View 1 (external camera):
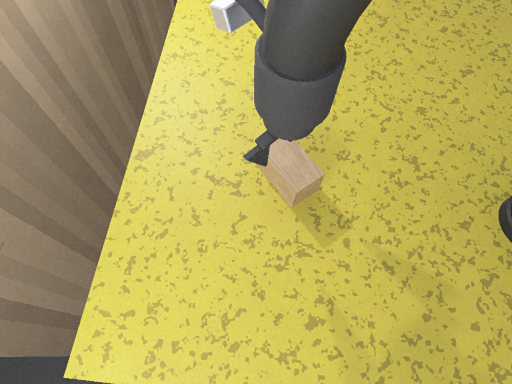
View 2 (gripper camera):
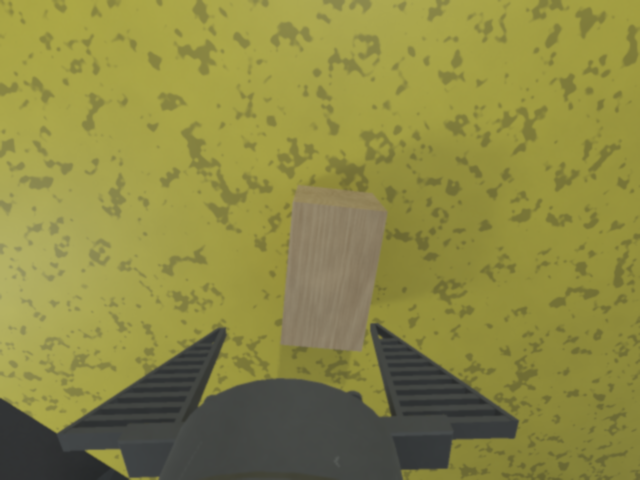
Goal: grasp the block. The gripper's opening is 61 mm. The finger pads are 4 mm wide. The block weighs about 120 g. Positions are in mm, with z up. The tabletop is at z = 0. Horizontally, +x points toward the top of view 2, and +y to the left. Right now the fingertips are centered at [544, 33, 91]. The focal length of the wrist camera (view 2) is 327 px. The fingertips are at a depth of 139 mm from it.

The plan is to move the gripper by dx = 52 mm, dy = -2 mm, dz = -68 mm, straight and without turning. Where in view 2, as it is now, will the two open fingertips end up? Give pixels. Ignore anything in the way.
[252, 181] and [359, 178]

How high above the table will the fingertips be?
23 mm

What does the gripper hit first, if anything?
The block

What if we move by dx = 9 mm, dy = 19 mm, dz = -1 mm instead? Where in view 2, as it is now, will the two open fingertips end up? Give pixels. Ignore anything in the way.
[178, 310] and [324, 306]

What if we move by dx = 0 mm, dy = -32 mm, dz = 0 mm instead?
[302, 330] and [445, 326]
